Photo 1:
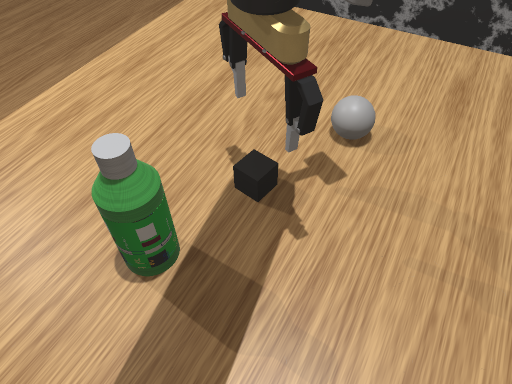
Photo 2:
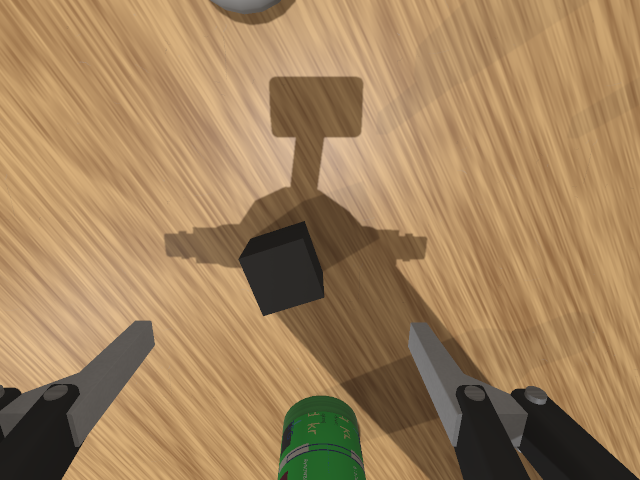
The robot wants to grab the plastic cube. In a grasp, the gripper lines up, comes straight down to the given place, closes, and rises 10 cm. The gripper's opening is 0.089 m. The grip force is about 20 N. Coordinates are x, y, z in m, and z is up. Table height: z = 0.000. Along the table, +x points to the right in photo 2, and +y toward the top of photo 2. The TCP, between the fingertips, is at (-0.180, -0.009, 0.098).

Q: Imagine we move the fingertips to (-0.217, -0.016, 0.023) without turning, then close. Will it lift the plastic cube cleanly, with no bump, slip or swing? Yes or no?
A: No
